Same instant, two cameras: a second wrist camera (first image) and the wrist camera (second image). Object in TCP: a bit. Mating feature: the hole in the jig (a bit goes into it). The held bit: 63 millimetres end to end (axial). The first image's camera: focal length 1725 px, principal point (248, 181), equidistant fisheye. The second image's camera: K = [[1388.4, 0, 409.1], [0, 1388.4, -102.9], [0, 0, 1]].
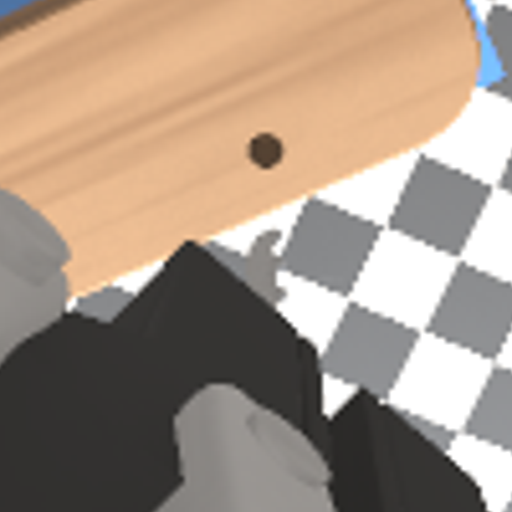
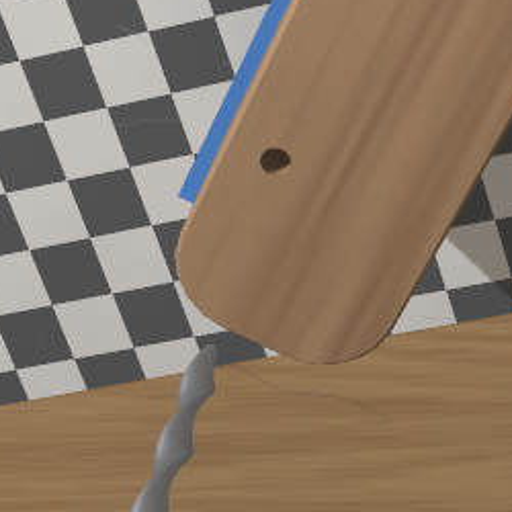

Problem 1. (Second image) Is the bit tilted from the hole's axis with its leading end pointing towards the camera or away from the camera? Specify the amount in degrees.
0°
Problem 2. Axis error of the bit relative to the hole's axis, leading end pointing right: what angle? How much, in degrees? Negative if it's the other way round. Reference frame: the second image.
0
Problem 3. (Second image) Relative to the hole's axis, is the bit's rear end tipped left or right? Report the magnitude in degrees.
0°
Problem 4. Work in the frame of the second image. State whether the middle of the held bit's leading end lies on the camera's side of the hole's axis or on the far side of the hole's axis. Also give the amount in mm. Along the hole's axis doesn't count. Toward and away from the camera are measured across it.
Camera's side, 0.2 mm
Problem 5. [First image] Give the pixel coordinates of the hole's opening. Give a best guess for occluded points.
(265, 150)
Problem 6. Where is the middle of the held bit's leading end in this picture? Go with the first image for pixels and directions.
(265, 241)
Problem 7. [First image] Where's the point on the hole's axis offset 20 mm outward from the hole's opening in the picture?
(267, 192)
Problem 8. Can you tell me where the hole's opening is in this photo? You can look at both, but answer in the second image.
(275, 161)
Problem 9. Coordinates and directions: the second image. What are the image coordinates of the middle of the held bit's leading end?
(208, 357)
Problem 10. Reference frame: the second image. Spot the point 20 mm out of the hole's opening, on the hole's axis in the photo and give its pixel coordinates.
(244, 247)
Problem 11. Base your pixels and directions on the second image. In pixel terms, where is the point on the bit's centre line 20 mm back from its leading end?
(157, 498)
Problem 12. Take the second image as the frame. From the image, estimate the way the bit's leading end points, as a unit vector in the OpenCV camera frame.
[0.10, -0.32, 0.94]
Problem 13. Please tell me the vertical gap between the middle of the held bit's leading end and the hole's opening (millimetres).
40.4 mm
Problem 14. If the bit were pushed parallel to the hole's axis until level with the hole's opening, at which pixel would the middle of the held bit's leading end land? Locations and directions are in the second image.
(279, 161)
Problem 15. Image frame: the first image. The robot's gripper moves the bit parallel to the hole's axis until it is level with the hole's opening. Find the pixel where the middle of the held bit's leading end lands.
(261, 148)
